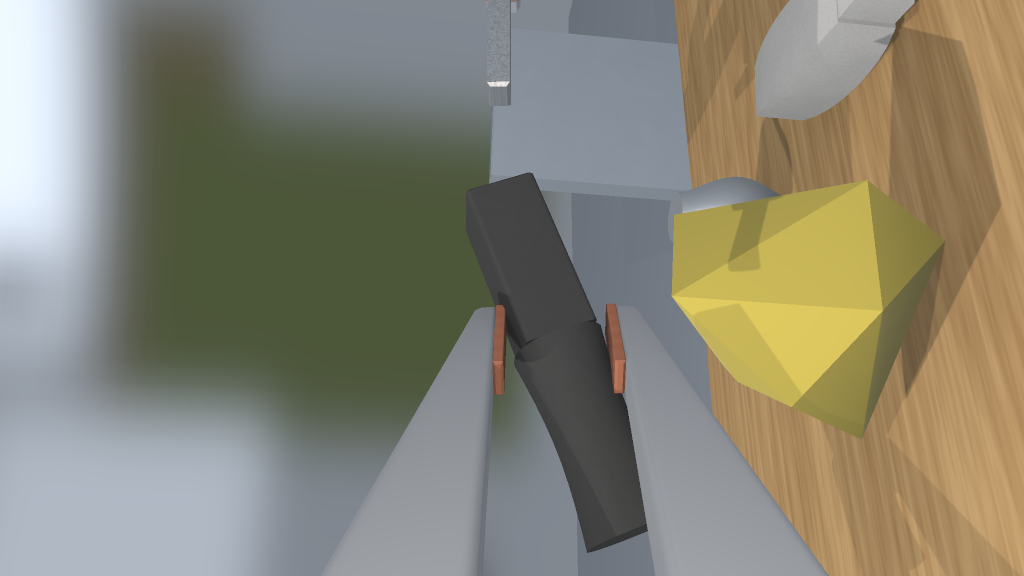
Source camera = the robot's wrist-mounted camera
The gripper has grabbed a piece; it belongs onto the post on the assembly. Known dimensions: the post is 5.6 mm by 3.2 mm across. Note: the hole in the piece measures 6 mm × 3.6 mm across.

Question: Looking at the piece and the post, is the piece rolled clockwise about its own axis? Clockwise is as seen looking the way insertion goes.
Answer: yes
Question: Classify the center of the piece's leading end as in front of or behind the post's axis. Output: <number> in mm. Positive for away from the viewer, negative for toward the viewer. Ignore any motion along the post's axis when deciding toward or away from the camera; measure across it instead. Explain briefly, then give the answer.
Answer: Leading end at (497, 201), post at (499, 96)
Gap along the axis ≈ 8.6 mm
Pushed straight on, it lands at (498, 152)
Its miss has a component of 56.4 px away from the viewer
Scale that way ≈ 3.73 px/mm
Offset = 56.4 / 3.73 = 15.1 mm
Final answer: 15.1
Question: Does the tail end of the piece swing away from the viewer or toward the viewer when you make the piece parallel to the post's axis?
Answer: away
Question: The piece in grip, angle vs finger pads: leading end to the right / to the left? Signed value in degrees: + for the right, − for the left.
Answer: -20
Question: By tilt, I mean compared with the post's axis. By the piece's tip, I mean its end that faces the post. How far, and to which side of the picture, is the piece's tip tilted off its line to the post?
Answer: 20° to the left
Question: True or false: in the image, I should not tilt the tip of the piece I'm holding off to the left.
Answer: True
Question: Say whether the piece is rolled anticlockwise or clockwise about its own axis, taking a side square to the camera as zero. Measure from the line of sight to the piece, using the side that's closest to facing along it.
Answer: clockwise
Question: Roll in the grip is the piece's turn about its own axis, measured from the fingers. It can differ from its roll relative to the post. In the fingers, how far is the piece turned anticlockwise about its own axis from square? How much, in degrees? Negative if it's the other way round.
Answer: -5
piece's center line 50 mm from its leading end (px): (628, 517)
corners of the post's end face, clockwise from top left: (490, 86), (506, 86), (507, 105), (491, 106)
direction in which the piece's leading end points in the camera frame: [-0.35, -0.86, 0.37]
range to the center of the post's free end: 12.0 cm
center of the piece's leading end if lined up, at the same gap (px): (498, 149)
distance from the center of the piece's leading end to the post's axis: 15.1 mm
